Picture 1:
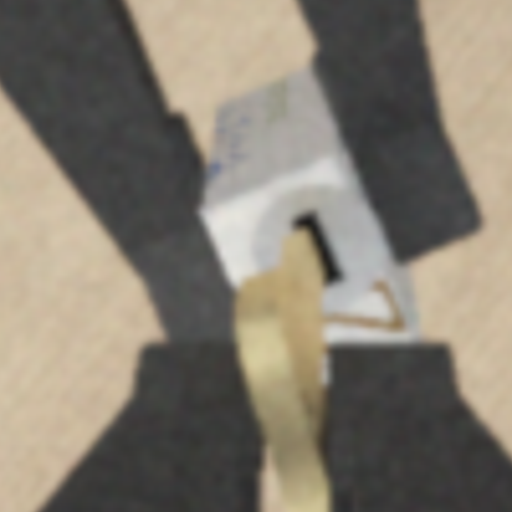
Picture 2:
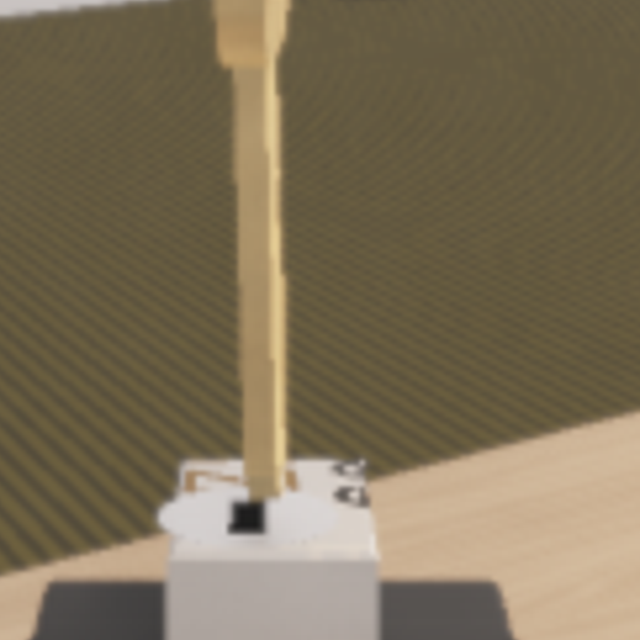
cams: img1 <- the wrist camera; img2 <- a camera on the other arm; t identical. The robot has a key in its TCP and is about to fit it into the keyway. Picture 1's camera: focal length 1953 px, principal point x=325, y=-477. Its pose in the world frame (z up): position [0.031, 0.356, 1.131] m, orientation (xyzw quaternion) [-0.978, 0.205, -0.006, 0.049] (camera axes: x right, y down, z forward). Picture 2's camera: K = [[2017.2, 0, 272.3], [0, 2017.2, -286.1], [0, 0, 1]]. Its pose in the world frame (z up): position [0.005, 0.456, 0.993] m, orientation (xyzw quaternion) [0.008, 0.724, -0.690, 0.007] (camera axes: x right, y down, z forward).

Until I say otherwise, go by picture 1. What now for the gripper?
Swing the key's rear end 7 degrees away from the camera, pivoting on its leading end. Turn it 6 degrees counterclockwise, as seen from its rear end. Shift the key 1.2 mm right and 0.7 mm toward the camera. Then guide it straight in.
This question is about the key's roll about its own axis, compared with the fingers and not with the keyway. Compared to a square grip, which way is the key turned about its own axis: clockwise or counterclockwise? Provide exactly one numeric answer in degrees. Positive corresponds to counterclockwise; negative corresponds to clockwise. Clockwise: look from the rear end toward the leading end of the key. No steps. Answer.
18
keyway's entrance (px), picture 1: x=317, y=249
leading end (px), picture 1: x=306, y=262
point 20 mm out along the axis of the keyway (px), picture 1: x=320, y=333
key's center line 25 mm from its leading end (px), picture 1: x=299, y=335
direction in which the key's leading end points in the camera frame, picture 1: [0.01, 0.12, 0.99]
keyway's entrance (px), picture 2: x=248, y=516
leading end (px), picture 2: x=266, y=493
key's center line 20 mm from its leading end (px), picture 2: x=260, y=231
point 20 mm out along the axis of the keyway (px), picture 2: x=248, y=245
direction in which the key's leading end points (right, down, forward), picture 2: [0.02, 1.00, 0.07]
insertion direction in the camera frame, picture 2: [0.00, 1.00, -0.06]
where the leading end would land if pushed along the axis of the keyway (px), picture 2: x=266, y=516
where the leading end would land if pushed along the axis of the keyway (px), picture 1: x=306, y=256
